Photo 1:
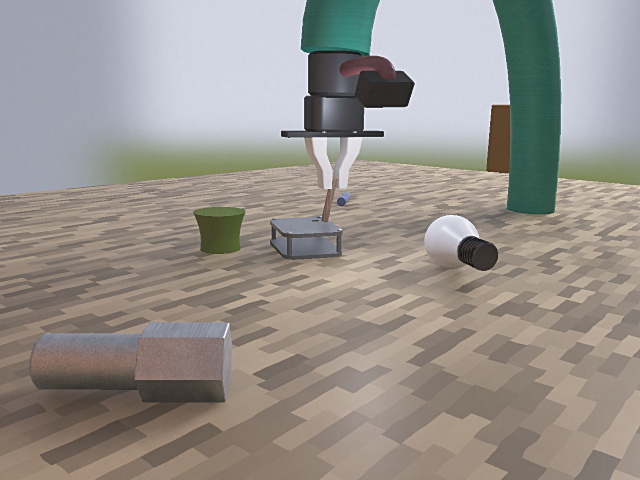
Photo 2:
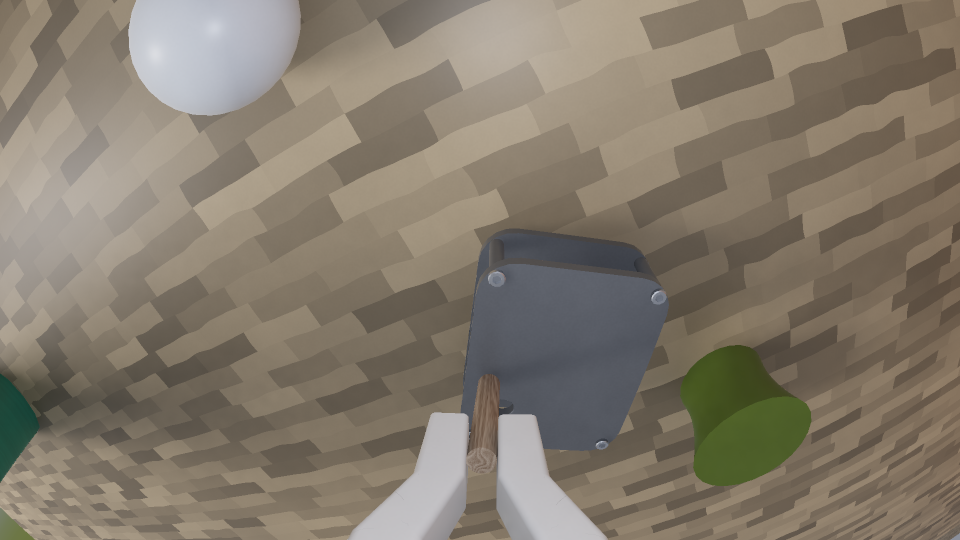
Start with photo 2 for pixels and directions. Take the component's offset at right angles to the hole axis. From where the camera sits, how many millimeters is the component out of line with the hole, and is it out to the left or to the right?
4.7 mm, to the left
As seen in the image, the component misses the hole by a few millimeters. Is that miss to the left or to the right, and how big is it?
To the left, 4.7 mm
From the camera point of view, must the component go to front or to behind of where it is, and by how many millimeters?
To behind, 14.4 mm
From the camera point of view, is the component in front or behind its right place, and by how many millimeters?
In front, 14.4 mm
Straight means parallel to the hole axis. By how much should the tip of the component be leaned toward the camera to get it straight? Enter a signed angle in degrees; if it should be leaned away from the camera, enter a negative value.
21°
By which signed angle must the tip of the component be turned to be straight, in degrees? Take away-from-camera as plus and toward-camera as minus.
-21°
